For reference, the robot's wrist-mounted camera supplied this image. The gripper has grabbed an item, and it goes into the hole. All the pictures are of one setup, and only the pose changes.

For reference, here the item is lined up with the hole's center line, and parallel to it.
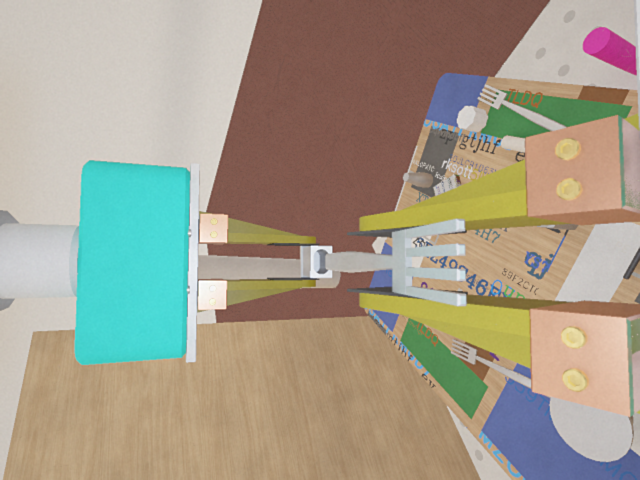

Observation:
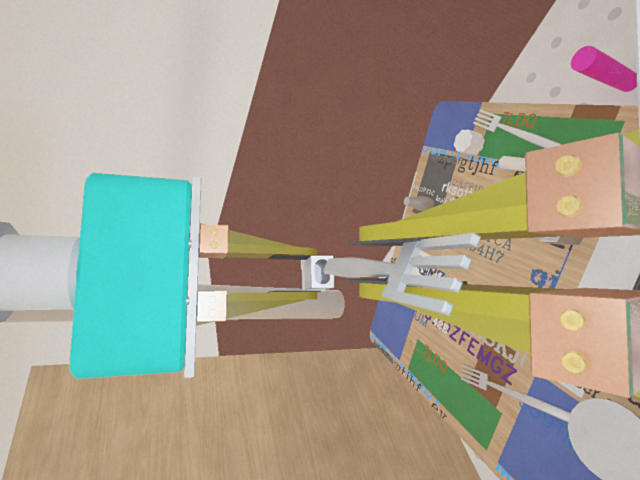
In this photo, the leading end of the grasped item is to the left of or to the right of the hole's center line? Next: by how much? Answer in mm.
Left, 0.1 mm

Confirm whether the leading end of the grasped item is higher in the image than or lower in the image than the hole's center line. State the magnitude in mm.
Higher, 2.1 mm

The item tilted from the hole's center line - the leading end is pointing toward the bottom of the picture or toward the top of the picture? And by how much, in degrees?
Up, 6°
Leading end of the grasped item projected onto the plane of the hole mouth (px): [322, 268]

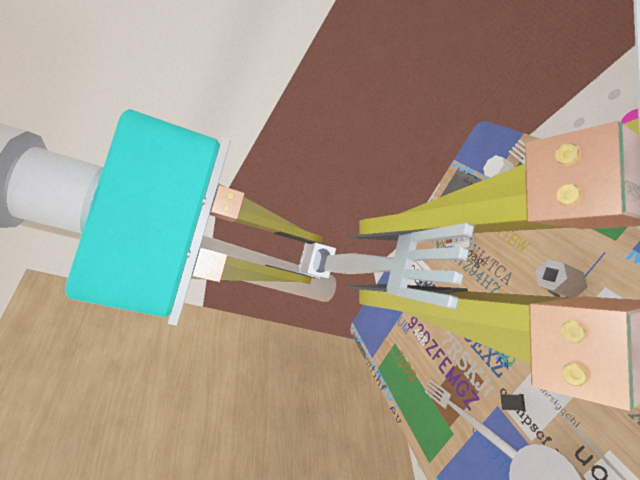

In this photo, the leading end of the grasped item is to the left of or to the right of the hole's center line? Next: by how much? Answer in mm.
Left, 0.8 mm

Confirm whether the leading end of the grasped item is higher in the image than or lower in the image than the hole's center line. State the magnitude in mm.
Lower, 1.6 mm

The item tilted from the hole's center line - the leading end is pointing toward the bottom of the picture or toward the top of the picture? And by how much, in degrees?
0°
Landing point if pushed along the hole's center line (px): [320, 263]

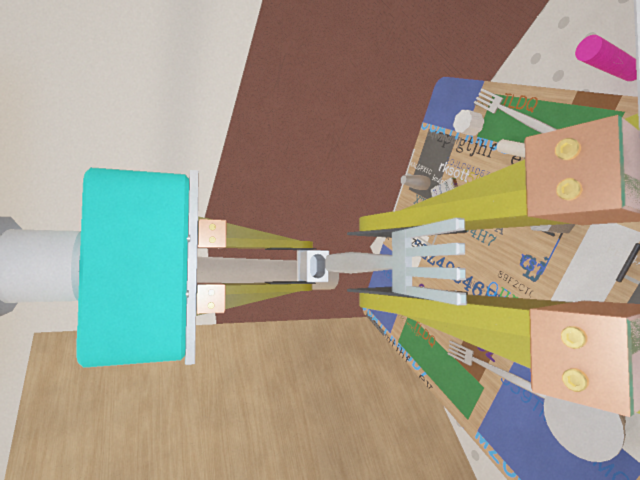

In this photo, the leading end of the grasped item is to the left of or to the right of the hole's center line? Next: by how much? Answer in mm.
Right, 1.4 mm

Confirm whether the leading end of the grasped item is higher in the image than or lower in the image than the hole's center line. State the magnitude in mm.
Higher, 2.2 mm

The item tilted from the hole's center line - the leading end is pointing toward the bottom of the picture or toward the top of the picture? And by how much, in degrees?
0°
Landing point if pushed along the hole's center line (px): [319, 262]

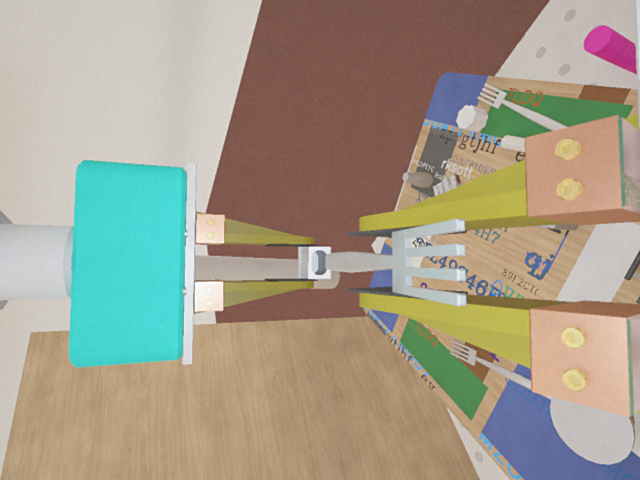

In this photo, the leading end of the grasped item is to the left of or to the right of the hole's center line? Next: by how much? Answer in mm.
Right, 1.7 mm

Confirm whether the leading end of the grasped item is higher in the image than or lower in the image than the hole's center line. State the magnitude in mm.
Higher, 0.6 mm

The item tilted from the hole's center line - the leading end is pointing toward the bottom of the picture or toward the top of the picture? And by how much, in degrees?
0°
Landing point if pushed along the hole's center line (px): [322, 261]

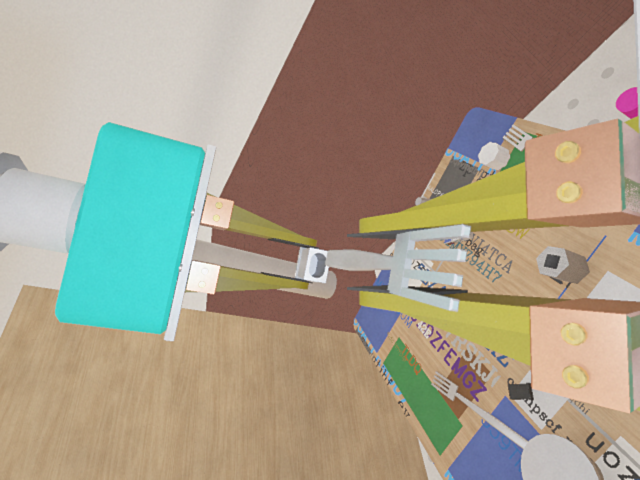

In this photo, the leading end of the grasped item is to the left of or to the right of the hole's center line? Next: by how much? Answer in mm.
Right, 3.2 mm

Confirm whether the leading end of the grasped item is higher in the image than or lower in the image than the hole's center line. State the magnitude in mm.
Higher, 4.5 mm

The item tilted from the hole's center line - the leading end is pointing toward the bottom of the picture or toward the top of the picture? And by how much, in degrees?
Up, 1°
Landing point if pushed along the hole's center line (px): [322, 258]

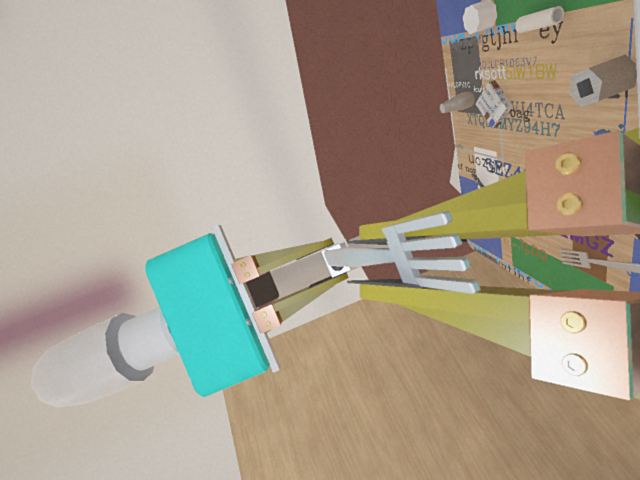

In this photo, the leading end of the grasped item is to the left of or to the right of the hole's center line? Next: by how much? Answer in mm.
Right, 1.8 mm

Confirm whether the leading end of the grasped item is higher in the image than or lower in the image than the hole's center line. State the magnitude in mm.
Higher, 6.7 mm

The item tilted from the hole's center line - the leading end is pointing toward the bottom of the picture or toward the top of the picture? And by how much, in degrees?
Down, 6°
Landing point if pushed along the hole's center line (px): [338, 251]

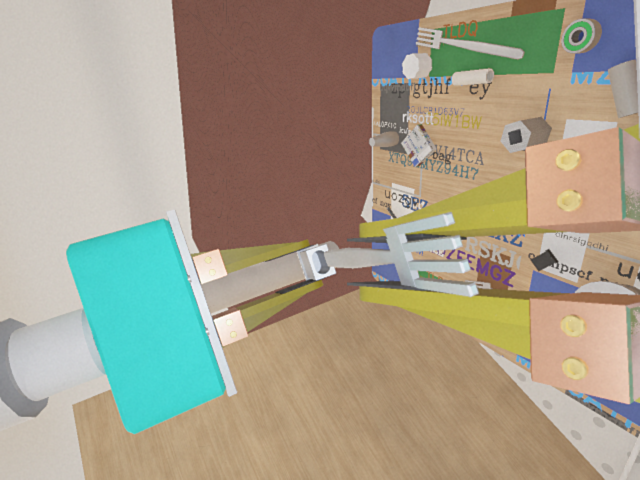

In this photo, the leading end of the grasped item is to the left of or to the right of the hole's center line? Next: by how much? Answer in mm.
Left, 0.7 mm

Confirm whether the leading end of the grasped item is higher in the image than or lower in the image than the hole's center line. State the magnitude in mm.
Higher, 2.0 mm

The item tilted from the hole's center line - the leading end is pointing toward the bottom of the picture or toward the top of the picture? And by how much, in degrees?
0°
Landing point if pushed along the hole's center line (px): [320, 259]
